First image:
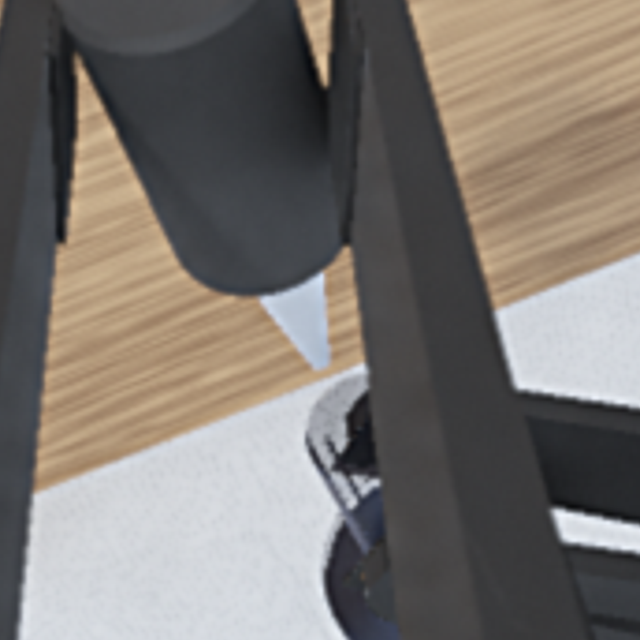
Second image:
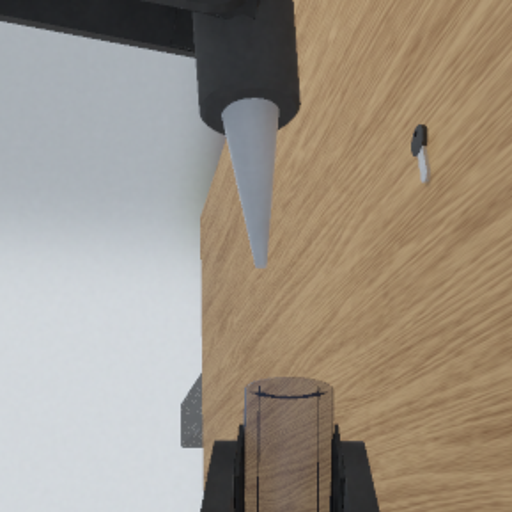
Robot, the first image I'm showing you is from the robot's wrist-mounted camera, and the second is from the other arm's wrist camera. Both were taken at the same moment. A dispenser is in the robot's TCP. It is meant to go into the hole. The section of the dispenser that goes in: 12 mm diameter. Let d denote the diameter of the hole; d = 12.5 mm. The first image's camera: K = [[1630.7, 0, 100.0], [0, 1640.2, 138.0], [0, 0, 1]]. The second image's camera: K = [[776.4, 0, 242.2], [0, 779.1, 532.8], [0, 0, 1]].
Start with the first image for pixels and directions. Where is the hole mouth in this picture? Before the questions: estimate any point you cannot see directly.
(368, 426)

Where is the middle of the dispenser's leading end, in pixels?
(320, 361)

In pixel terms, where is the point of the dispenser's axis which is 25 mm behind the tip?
(277, 252)

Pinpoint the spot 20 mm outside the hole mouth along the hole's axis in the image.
(328, 346)

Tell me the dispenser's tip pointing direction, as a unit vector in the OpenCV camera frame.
[0.30, 0.59, 0.75]

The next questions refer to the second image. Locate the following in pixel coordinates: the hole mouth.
(288, 388)

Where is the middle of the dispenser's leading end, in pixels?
(261, 266)

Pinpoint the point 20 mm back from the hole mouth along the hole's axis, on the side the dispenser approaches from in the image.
(289, 293)

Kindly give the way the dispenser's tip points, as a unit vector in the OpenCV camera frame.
[0.07, 1.00, 0.01]

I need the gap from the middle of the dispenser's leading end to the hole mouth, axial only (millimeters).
25.7 mm

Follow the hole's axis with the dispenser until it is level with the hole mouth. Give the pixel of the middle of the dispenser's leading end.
(259, 388)

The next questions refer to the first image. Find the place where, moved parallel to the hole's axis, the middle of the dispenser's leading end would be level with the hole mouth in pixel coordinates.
(373, 464)

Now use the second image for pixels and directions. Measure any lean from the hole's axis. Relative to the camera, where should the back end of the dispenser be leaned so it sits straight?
Away from the camera

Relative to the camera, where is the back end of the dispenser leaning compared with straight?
Toward the camera

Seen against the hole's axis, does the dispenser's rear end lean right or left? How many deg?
left, 5 degrees

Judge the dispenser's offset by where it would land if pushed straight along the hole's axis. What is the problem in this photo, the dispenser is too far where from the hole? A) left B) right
A

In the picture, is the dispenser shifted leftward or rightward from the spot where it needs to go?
It's shifted leftward.
